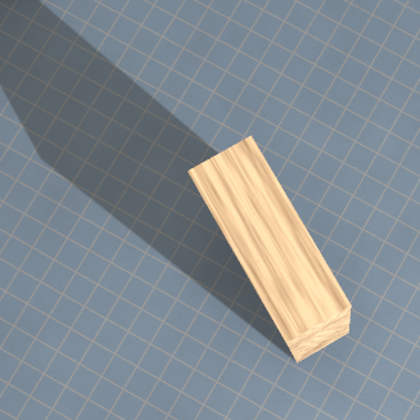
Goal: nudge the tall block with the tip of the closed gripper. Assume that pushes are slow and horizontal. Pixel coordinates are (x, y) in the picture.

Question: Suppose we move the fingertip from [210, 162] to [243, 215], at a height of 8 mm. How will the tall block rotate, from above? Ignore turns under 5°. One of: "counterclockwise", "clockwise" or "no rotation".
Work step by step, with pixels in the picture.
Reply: In the picture, it goes mostly down.
The center of mass is at [276, 260]. Projected to the push's height, it's at [281, 275].
The push's line passes through the center of mass.
Pushing down, through the center of mass, slides it with almost no turn.
Answer: no rotation
